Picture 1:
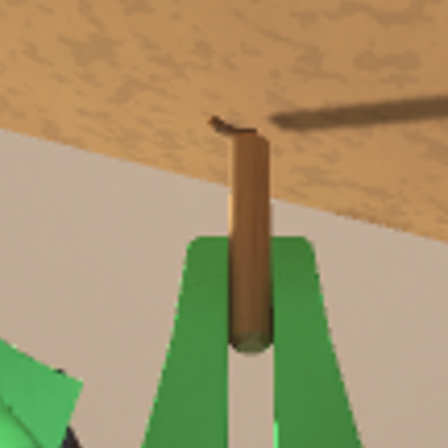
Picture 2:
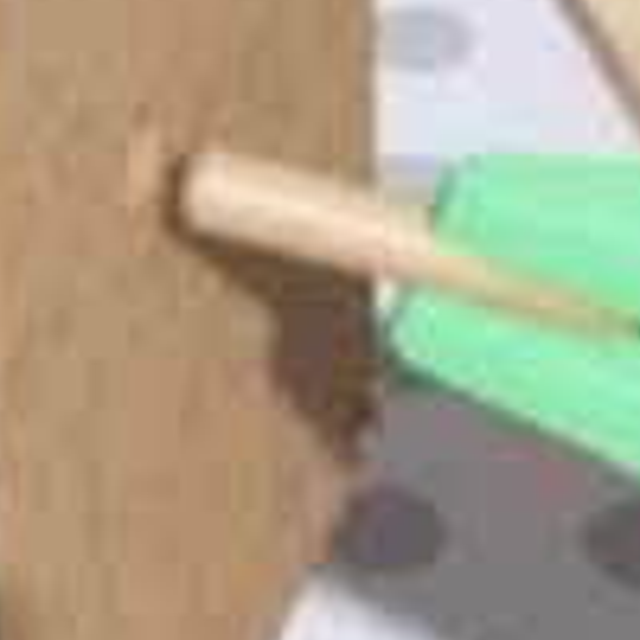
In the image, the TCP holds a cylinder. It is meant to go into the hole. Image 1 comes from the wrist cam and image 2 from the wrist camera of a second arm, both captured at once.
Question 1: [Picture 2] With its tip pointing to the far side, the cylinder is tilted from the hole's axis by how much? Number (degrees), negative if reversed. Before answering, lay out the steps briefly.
If it were straight, the cylinder would be seen about 75° from end-on
It's seen about 95° from end-on
Its back end leans 95 - 75 = 20° to the far side, so its tip points to the near side
=> -20
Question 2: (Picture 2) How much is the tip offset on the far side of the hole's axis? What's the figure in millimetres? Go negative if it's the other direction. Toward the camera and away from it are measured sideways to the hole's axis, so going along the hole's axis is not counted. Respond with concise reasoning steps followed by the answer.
Picture 2: tip at [182, 181], hole at [136, 165]
Picture 1: tip at [249, 140], hole at [234, 128]
Let g be the gap along the axis, d the offset away from picture 2's camera, and s the offset downward in picture 2
s ≈ 0.4 mm
In picture 2 it looks 3.0 mm out along the axis: 0.96 g + 0.27 d = 3.0
In picture 1 it looks 0.8 mm out along the axis: 0.93 g - 0.31 d + 0.21 s = 0.8
Solving: g = 2.0 mm, d = 3.8 mm
=> 3.8
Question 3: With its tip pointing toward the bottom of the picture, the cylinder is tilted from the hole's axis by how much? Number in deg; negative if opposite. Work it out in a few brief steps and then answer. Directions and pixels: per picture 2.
Tip at [182, 181]
20 mm back along its center line: [487, 263]
If it were straight, that would be at [489, 243]
The difference has a component of 20.9 px toward the bottom of the picture
At about 15.97 px/mm, that's 20.9 / 15.97 = 1.3 mm
Its back end leans asin(1.3 / 20) = 4° that way, so its tip points toward the top of the picture
=> -4
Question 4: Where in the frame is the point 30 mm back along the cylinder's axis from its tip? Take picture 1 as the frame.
[250, 347]
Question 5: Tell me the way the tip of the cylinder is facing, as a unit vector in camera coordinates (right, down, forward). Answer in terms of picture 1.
[0.00, -0.80, 0.60]
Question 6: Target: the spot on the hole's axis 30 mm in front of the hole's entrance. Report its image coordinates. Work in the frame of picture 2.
[606, 259]
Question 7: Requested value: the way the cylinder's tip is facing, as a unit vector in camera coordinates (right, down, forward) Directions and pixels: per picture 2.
[-0.97, -0.26, -0.01]
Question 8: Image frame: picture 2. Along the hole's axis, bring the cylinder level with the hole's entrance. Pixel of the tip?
[151, 175]
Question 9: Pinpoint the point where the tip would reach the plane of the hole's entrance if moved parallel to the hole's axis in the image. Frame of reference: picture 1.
[253, 126]
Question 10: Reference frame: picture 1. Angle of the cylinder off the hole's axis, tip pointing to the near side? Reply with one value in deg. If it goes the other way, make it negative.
-15
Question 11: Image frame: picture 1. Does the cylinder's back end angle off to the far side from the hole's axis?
No
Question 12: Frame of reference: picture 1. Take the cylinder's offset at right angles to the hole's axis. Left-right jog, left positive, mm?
2.5 mm
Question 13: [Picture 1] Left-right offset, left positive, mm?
-2.5 mm
